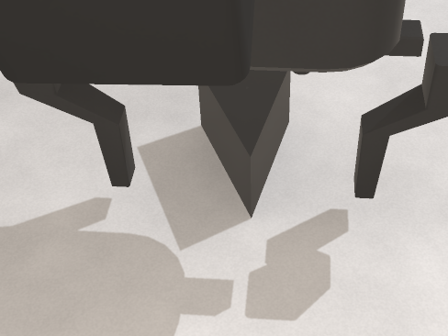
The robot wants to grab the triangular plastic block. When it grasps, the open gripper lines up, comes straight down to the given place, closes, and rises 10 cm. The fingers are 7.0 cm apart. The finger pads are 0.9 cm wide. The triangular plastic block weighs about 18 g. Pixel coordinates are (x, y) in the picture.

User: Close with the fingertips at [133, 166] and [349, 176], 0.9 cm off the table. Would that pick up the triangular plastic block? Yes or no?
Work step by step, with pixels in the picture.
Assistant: Way in: clear.
The fingers overlap it by 1.8 cm from their tips.
Width at the pads: 1.0 cm
Once gripped, the pads press on it about 20° from head-on.
Weight: about 18 g
Center of mass: [246, 123], 1.9 cm horizontally from the middle of where it's gripped
The pads can hold that.
Answer: Yes
